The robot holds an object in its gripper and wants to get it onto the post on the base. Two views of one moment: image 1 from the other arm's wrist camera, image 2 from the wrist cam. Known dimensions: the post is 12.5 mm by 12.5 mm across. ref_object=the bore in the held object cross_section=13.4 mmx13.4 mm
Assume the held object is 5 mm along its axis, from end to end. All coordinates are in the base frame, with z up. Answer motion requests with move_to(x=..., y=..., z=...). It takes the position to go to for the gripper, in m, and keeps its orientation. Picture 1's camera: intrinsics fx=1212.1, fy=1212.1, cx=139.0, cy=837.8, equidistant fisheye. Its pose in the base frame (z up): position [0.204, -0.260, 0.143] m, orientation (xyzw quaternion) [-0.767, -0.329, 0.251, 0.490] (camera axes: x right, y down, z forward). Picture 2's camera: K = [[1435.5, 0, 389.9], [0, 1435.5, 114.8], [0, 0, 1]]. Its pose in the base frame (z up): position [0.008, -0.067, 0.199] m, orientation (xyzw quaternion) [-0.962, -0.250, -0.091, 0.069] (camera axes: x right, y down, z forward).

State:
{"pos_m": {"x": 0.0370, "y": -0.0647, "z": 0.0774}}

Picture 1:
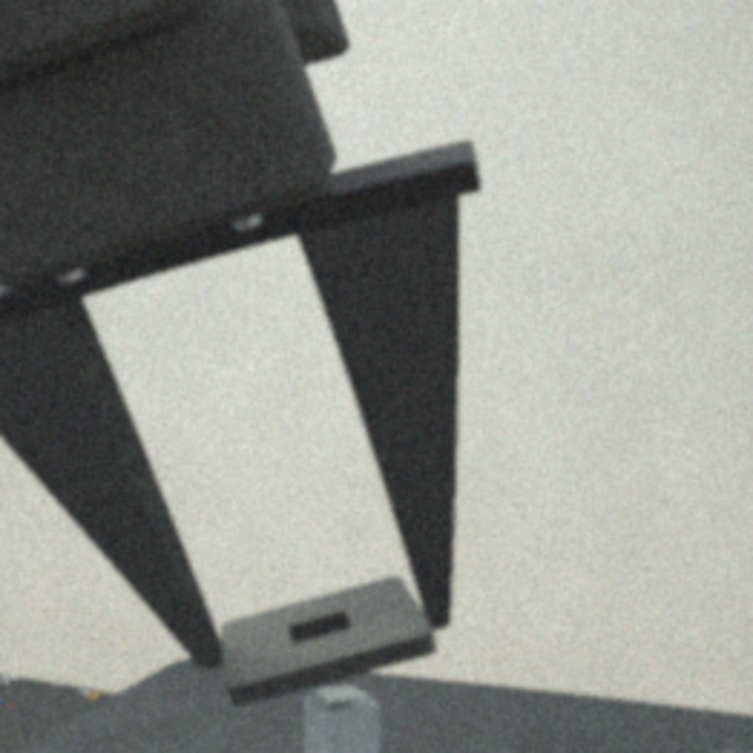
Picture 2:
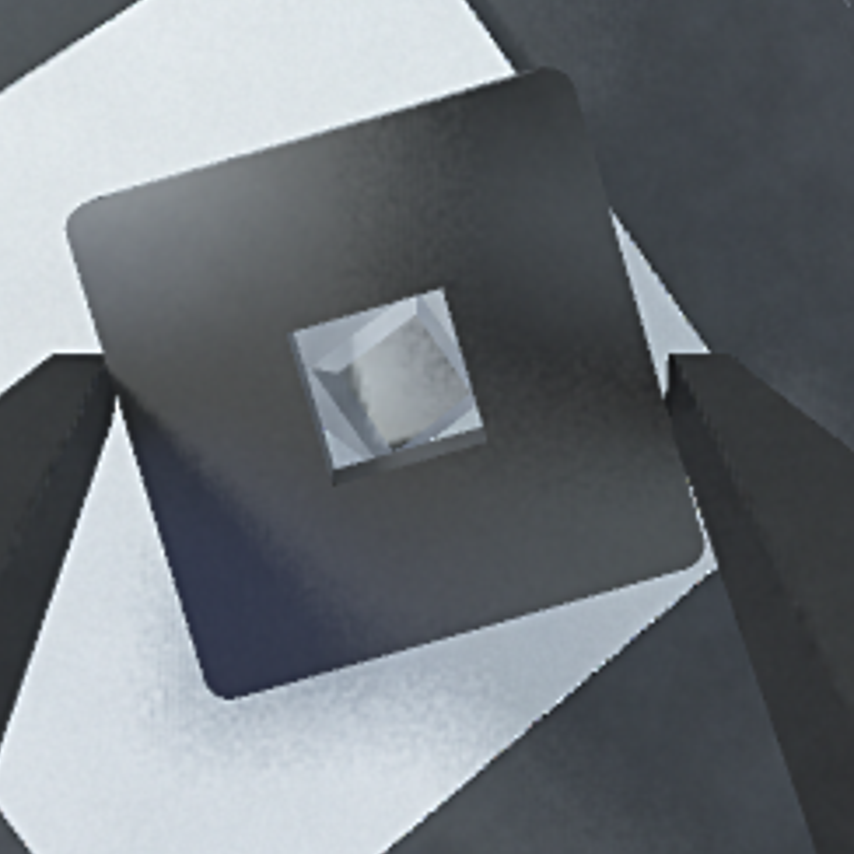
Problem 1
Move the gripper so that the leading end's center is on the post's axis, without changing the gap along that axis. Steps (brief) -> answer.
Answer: Now at {"x": 0.0370, "y": -0.0647, "z": 0.0774}
Move by {"x": 0.0042, "y": 0.0003, "z": 0.0000}
x: 0.0370 + 0.0042 = 0.0412
y: -0.0647 + 0.0003 = -0.0644
z: 0.0774 + 0.0000 = 0.0774
Final answer: move_to(x=0.0412, y=-0.0644, z=0.0774)
